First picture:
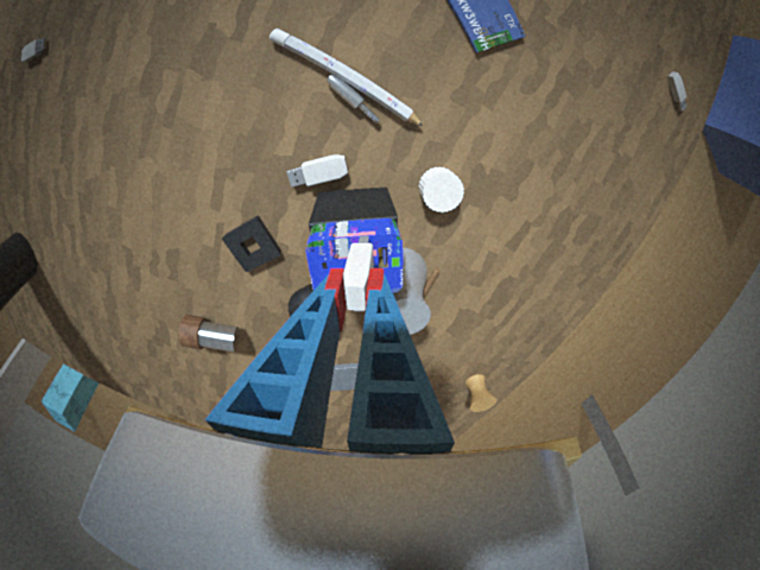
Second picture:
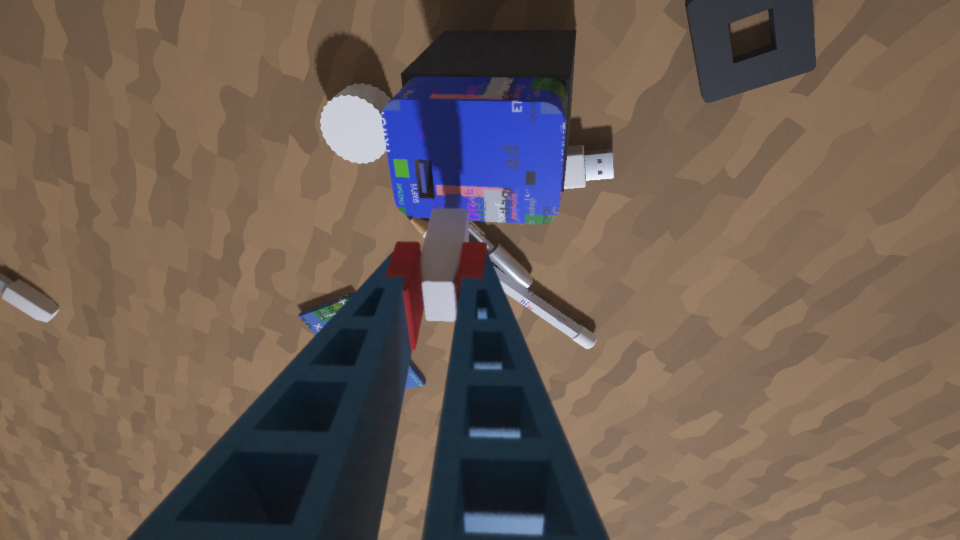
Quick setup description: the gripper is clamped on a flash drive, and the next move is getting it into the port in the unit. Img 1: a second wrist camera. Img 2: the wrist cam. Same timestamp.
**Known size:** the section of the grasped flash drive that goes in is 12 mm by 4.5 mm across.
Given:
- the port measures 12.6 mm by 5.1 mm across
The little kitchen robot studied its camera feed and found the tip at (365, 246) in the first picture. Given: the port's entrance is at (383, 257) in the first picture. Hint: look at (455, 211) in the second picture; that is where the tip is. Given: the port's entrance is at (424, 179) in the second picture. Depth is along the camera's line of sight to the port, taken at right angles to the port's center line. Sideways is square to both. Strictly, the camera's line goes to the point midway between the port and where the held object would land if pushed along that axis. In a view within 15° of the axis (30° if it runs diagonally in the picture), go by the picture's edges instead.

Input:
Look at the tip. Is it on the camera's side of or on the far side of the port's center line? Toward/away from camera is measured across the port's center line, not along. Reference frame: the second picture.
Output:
Far side
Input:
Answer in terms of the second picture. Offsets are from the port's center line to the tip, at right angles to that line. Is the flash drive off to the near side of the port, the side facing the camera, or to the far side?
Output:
far
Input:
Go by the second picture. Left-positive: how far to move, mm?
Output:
12 mm
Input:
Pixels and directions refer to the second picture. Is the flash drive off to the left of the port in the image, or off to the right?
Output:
It's off to the right.
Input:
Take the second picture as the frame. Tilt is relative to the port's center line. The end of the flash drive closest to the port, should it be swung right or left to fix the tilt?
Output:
It should be swung right.
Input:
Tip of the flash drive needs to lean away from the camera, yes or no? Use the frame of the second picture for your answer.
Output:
No
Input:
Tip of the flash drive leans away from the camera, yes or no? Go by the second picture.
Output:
Yes
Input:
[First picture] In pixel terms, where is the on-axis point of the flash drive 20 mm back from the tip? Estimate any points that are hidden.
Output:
(361, 267)
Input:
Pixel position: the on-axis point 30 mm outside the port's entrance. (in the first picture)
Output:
(389, 291)
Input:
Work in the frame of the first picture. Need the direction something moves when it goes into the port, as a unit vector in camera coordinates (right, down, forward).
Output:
[-0.08, -0.58, 0.81]
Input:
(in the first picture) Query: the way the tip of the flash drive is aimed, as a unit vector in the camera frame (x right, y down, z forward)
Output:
[0.05, -0.59, 0.81]
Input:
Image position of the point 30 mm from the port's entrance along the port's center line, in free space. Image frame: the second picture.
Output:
(393, 234)
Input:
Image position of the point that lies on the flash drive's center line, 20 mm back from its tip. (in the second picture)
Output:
(448, 249)
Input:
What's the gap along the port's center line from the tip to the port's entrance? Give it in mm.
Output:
2 mm
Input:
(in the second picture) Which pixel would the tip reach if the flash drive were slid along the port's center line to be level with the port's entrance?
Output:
(456, 207)
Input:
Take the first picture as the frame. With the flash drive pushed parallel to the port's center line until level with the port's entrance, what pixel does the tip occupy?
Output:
(364, 243)
